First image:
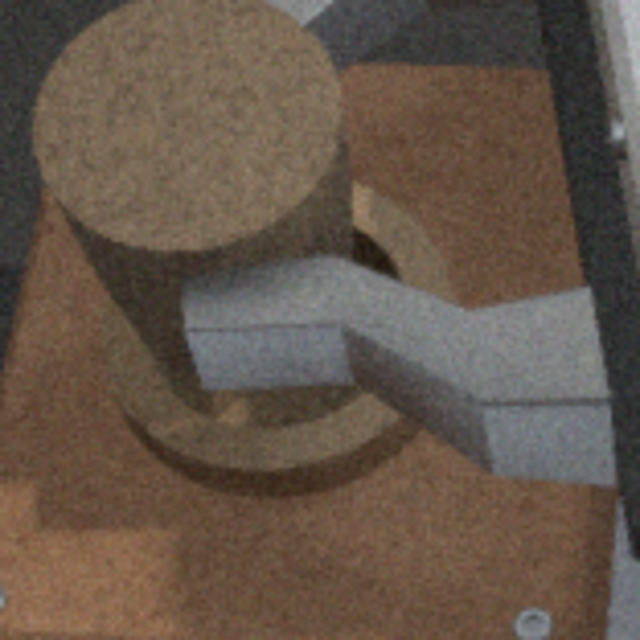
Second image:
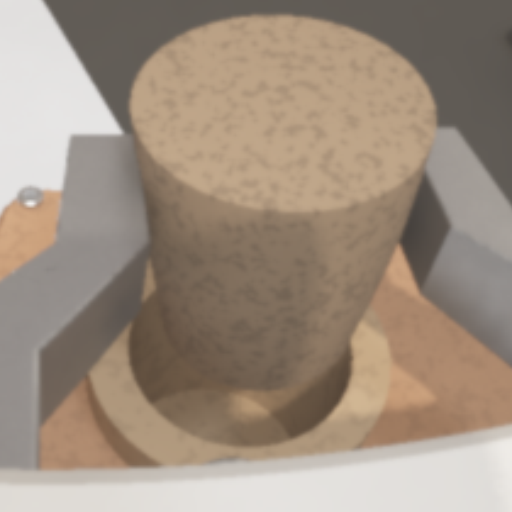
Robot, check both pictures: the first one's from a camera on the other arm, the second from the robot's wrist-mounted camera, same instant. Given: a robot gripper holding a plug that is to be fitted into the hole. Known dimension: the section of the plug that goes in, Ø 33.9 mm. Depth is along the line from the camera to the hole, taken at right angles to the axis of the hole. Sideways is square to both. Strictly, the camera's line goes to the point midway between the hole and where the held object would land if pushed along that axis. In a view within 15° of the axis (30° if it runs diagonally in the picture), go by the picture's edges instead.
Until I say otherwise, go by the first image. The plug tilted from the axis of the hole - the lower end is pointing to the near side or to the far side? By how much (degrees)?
5 deg to the far side
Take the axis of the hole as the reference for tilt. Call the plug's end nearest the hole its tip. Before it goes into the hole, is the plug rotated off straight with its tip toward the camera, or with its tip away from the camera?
It's rotated with its tip away from the camera.
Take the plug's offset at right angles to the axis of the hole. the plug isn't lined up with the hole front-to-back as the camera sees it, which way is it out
back, away from the camera
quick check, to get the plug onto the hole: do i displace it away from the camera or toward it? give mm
toward the camera, 3.1 mm
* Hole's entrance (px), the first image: [276, 316]
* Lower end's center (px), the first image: [240, 284]
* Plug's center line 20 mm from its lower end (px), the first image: [215, 204]
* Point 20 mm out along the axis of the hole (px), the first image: [252, 228]
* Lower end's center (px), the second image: [259, 307]
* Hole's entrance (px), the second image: [242, 347]
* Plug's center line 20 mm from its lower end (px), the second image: [271, 216]
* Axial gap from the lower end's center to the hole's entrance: 0.47 cm
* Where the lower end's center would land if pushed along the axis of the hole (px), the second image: [254, 326]
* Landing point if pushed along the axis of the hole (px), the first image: [246, 304]
